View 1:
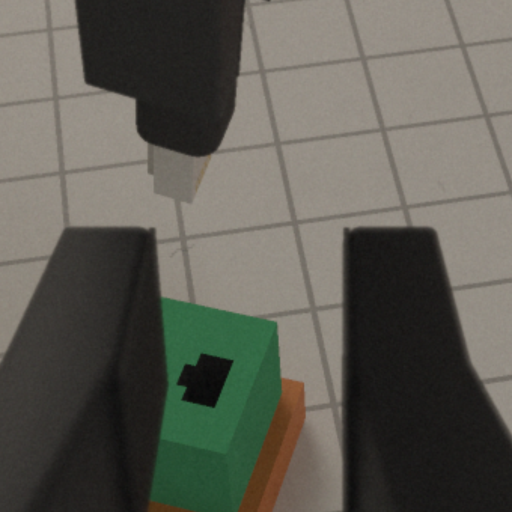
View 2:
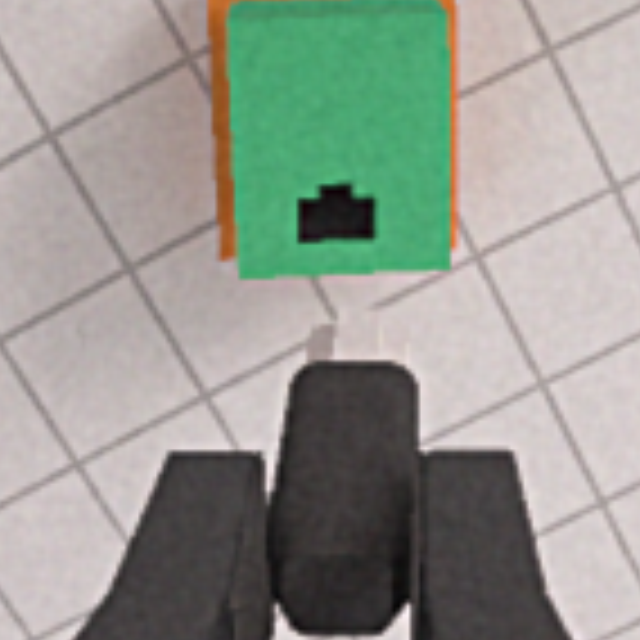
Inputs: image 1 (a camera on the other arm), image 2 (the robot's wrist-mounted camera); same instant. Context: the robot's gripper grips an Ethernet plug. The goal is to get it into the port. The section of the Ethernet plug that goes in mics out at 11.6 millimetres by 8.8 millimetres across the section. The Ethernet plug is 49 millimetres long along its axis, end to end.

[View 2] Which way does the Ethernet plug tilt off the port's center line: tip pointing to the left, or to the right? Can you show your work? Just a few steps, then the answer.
Tip at (361, 349)
30 mm back along its center line: (347, 486)
If it were straight, that would be at (377, 446)
The difference has a component of 30.5 px to the left
At about 9.8 px/mm, that's 30.5 / 9.8 = 3.1 mm
Its tail end leans asin(3.1 / 30) = 6° that way, so its tip points to the right
=> right

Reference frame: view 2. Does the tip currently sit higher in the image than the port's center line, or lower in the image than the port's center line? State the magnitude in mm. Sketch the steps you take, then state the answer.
Tip at (361, 349), port at (336, 219)
Gap along the axis ≈ 59.2 mm
Pushed straight in, it lands at (339, 223)
Its miss has a component of 3.4 px toward the bottom of the picture
Scale that way ≈ 6.29 px/mm
Offset = 3.4 / 6.29 = 0.5 mm
=> 0.5 mm lower

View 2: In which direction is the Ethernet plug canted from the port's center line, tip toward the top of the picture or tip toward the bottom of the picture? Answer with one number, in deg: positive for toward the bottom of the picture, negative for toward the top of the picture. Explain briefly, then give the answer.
Tip at (361, 349)
30 mm back along its center line: (347, 486)
If it were straight, that would be at (377, 446)
The difference has a component of 40.8 px toward the bottom of the picture
At about 9.01 px/mm, that's 40.8 / 9.01 = 4.5 mm
Its tail end leans asin(4.5 / 30) = 9° that way, so its tip points toward the top of the picture
=> -9
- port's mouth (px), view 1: (207, 380)
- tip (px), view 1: (184, 172)
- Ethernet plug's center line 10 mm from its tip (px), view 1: (185, 136)
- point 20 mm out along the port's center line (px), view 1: (199, 318)
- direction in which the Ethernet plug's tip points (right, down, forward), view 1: [-0.11, 0.51, 0.85]
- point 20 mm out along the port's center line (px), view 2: (342, 255)
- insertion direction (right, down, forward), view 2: [-0.10, -0.42, 0.90]
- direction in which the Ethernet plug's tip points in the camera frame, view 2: [0.00, -0.55, 0.83]
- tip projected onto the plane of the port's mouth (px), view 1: (211, 378)

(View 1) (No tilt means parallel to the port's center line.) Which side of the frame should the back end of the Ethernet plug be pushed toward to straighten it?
Left
